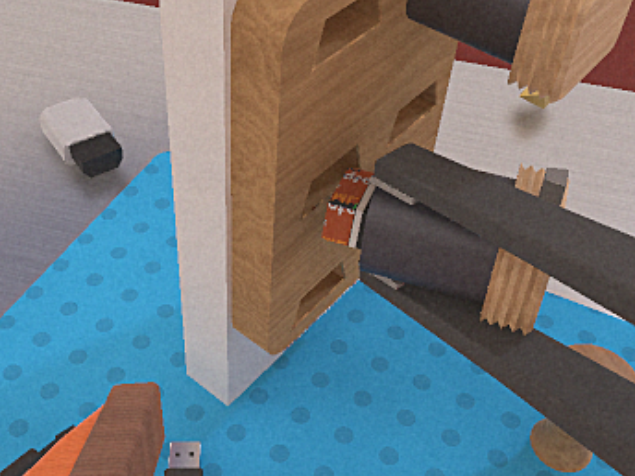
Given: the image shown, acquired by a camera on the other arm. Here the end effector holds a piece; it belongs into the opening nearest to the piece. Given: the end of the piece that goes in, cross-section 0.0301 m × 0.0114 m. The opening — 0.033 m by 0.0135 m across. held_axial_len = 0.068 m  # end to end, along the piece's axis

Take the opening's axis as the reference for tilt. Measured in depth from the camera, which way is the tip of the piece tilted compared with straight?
Toward the camera

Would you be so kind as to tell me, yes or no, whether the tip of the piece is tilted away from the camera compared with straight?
No

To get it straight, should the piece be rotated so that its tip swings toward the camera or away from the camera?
Away from the camera

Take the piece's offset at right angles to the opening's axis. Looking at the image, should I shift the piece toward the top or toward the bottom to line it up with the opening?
Shift it toward the top of the image.

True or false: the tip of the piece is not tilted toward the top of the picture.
True

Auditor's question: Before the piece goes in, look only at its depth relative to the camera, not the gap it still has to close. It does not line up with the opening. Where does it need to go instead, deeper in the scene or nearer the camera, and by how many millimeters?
Deeper in the scene, 5 mm

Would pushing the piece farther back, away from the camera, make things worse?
No
